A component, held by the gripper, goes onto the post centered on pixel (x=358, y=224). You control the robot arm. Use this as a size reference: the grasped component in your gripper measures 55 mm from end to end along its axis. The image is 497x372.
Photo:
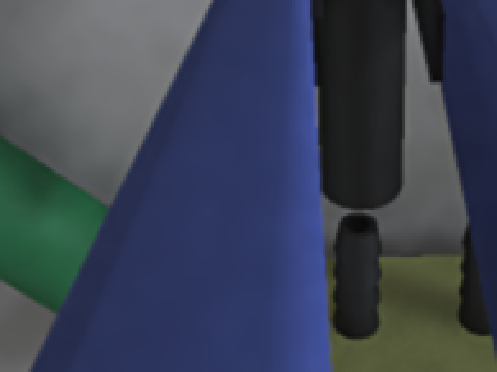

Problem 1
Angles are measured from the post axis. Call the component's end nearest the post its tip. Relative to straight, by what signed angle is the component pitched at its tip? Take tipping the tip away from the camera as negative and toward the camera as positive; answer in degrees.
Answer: -2°
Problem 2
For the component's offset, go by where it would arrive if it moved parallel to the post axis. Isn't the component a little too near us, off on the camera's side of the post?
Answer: Yes
